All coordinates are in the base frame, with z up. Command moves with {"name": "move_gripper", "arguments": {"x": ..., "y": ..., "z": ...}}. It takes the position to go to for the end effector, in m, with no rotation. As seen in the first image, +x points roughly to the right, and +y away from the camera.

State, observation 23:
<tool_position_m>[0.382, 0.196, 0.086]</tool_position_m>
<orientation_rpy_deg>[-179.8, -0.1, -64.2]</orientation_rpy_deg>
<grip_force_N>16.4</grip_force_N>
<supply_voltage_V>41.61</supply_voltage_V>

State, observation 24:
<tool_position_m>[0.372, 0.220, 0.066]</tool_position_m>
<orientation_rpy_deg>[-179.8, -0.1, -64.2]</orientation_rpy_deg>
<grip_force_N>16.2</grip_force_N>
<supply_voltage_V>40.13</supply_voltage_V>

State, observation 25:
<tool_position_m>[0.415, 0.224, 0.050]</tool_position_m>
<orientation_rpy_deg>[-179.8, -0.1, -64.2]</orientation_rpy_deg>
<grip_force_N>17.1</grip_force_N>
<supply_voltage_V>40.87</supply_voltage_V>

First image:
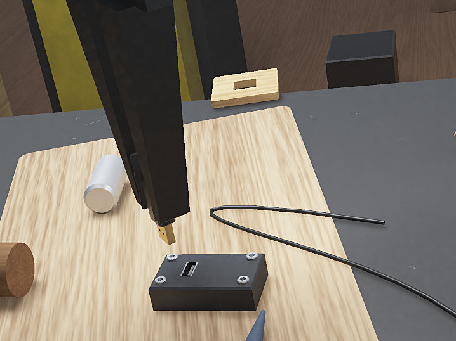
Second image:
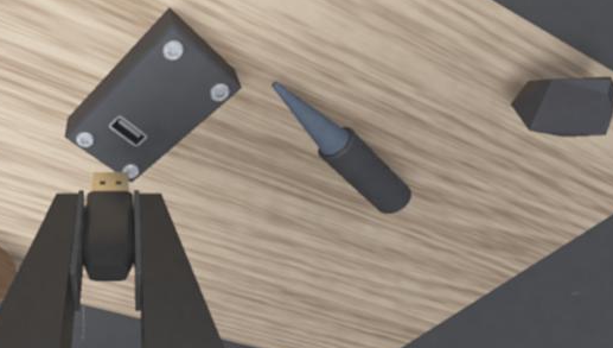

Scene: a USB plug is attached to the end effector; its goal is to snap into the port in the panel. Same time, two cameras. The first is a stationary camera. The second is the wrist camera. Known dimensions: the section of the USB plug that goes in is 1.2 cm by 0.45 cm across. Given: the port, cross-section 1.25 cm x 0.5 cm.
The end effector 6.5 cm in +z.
{"name": "move_gripper", "arguments": {"x": 0.415, "y": 0.224, "z": 0.115}}
